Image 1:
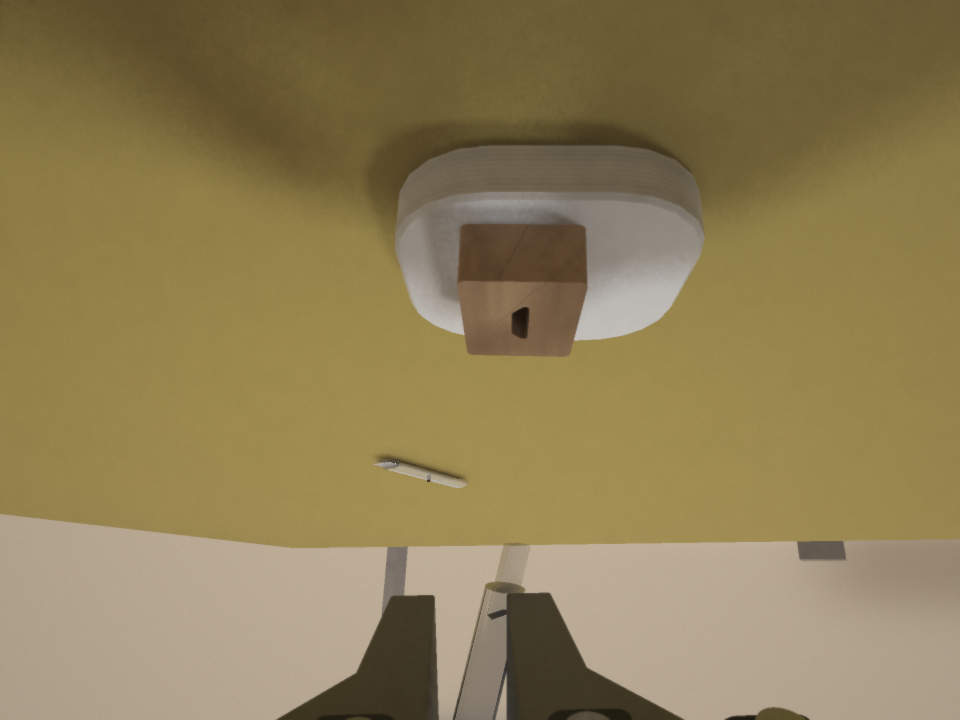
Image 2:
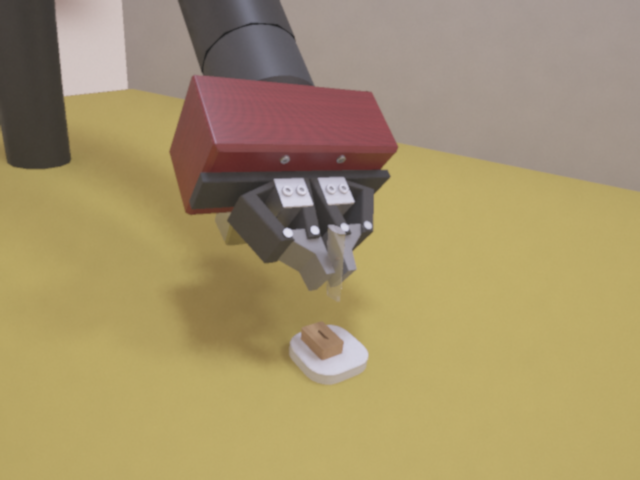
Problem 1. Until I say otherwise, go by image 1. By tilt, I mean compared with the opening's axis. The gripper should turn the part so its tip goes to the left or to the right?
So the tip goes to the left.
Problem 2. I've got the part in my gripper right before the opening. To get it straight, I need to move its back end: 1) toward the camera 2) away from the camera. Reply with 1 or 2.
1
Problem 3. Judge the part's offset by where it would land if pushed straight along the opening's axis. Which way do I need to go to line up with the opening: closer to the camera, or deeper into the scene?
Closer to the camera.
